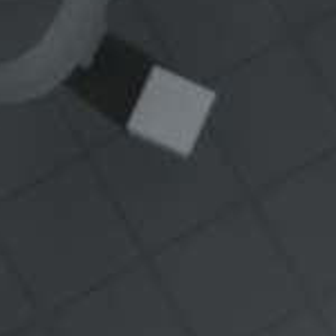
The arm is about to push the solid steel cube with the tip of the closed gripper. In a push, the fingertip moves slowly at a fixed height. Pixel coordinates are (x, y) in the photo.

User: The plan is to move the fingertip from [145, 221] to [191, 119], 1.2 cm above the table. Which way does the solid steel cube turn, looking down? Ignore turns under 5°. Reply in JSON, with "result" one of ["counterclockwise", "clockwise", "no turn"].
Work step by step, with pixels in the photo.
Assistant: In the photo, it goes mostly up.
The center of mass is at [171, 114].
The push's line passes right of the center of mass.
Pushing up, right of the center of mass, turns it counterclockwise.
Answer: {"result": "counterclockwise"}
